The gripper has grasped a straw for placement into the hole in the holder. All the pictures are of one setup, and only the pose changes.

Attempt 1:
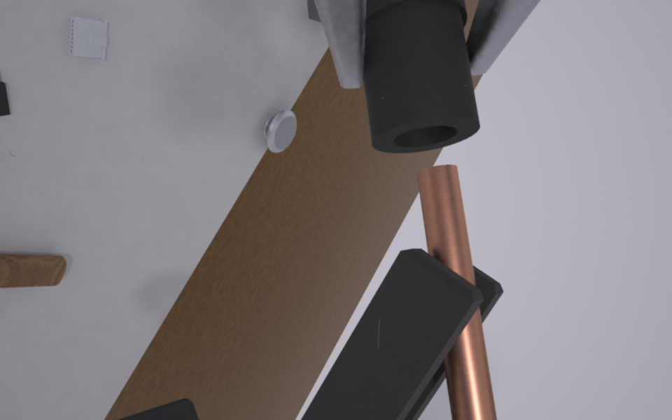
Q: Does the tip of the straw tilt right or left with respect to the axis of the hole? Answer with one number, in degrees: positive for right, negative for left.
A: 0
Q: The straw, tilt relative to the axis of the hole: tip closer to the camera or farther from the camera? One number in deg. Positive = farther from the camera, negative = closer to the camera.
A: 0
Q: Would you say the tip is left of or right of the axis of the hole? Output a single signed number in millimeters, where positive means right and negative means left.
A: 1.8
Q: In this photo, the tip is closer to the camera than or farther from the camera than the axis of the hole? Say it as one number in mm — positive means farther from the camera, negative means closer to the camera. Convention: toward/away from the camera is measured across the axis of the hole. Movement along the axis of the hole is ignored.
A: -0.5

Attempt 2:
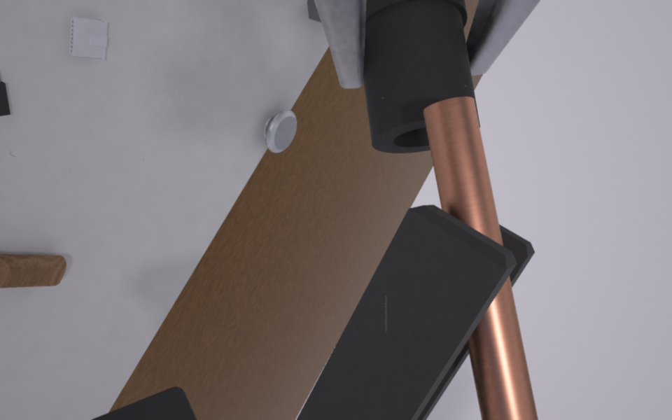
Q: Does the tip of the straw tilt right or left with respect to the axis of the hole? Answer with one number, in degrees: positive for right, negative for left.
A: -2
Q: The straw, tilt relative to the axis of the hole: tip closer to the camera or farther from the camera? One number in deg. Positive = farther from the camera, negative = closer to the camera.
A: -5
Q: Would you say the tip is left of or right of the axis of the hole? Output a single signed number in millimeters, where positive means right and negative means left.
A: 6.4
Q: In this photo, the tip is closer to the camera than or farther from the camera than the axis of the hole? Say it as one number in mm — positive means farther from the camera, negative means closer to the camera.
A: -25.8

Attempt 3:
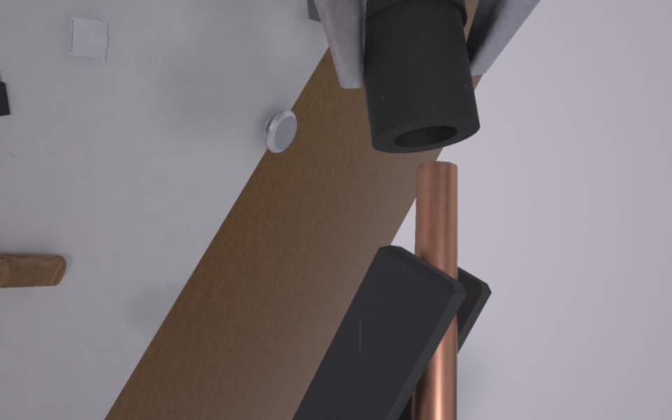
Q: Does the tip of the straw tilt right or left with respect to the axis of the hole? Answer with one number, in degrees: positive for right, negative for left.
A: 9
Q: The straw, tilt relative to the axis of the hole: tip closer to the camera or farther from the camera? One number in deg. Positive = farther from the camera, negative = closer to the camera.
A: 6
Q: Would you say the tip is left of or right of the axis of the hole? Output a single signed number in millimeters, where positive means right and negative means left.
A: 2.0
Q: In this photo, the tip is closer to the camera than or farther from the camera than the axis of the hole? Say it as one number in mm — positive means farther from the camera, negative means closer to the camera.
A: -0.8

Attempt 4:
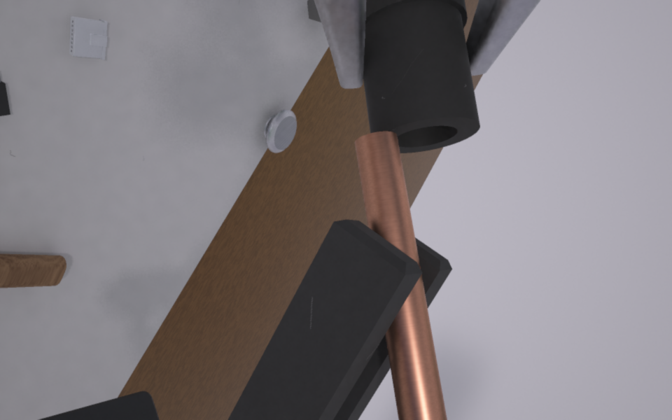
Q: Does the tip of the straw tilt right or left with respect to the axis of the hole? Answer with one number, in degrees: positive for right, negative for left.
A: -2
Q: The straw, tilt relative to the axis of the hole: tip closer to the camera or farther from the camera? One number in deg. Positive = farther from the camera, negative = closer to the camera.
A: 0
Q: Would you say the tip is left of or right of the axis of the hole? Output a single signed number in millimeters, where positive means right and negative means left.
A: -12.6
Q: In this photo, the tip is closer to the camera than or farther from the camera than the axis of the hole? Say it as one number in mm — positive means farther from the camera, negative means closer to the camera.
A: -12.2
